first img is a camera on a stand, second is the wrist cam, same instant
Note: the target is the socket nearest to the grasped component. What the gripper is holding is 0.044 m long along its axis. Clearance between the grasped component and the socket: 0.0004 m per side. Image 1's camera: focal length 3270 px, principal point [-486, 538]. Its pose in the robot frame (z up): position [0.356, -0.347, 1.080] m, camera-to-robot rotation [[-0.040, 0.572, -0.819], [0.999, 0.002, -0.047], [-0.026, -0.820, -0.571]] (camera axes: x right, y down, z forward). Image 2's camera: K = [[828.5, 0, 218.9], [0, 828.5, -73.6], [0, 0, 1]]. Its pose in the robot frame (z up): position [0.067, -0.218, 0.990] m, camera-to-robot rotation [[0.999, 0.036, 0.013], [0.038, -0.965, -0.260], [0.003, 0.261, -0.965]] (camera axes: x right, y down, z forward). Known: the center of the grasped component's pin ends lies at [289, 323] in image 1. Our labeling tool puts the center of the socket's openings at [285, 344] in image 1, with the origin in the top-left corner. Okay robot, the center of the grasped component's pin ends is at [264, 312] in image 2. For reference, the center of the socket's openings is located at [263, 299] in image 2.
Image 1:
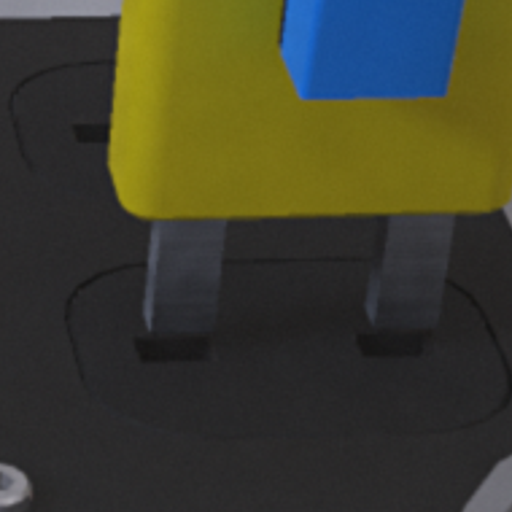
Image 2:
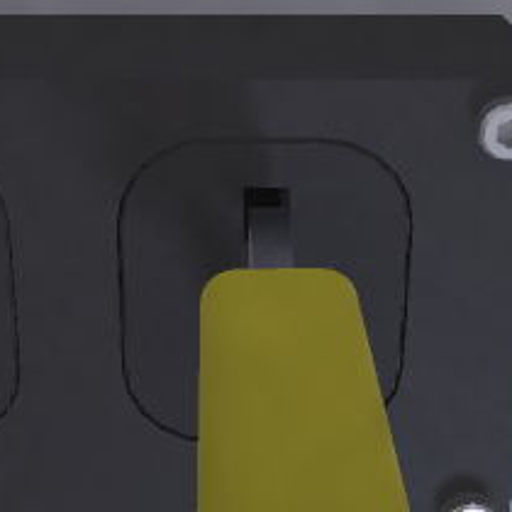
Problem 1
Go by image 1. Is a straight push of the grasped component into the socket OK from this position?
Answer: Yes. It's lined up and straight, so guide it straight in.
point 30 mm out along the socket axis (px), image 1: [319, 73]
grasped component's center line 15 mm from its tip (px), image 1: [306, 191]
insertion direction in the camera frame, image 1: [0.03, 0.82, 0.57]
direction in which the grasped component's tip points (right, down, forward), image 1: [0.03, 0.82, 0.58]
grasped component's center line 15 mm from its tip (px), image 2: [274, 422]
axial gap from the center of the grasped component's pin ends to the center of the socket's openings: 2.4 mm
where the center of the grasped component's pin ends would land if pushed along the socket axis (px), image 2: [263, 298]
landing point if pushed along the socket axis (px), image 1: [286, 344]
